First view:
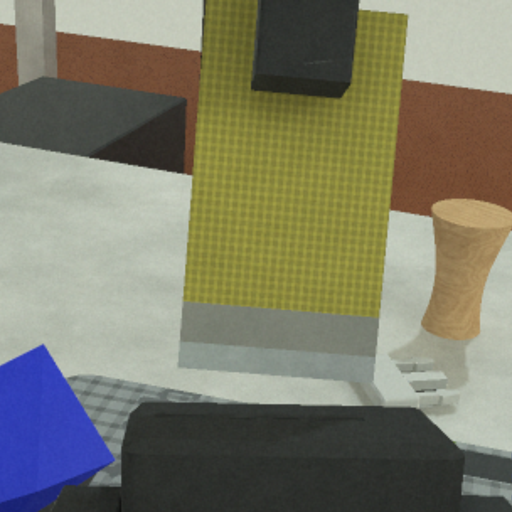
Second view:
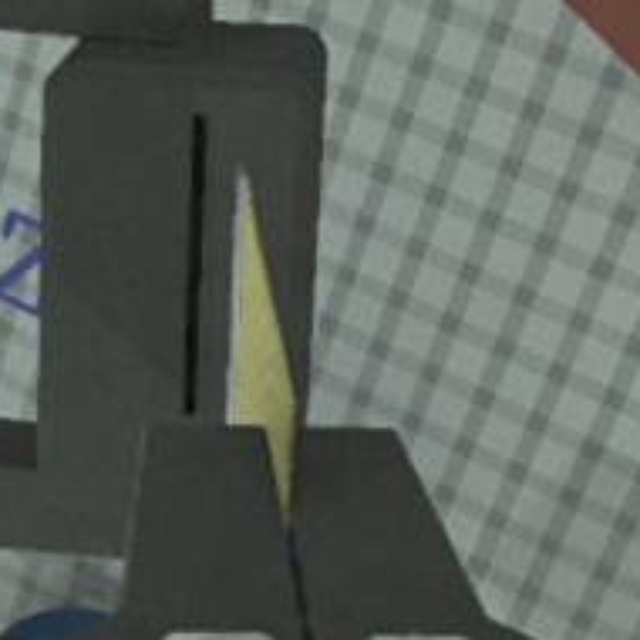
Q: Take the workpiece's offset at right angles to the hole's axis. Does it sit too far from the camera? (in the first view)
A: Yes.
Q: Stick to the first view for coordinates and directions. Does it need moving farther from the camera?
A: No.
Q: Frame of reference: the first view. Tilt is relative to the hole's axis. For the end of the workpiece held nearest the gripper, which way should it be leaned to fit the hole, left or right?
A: left
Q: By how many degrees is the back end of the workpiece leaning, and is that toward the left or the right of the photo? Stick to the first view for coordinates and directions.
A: 2.6°, toward the right.
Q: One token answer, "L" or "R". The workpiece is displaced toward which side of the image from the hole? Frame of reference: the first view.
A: R
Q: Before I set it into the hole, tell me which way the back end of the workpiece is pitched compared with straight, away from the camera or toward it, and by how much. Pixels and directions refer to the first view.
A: Away from the camera by 8.6°
